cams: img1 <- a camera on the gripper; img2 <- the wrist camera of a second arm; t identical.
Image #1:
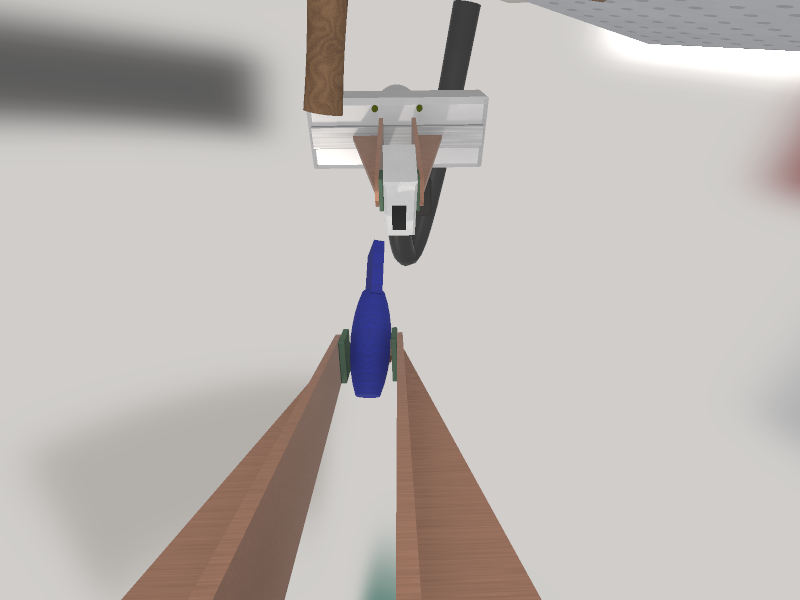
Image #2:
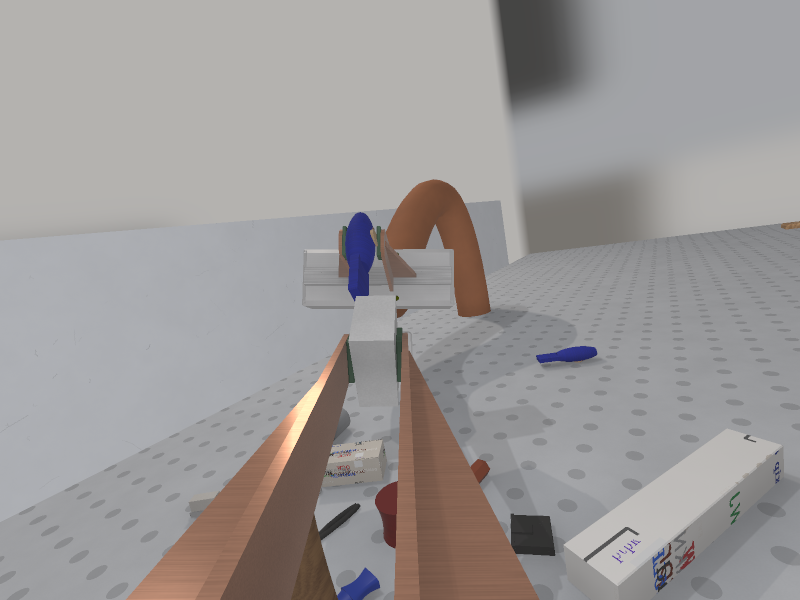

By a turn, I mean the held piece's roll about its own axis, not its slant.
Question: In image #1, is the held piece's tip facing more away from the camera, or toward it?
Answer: away
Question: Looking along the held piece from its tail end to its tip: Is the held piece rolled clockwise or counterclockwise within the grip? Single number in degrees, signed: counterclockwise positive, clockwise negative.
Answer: -15
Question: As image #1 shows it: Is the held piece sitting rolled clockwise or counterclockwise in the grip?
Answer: clockwise
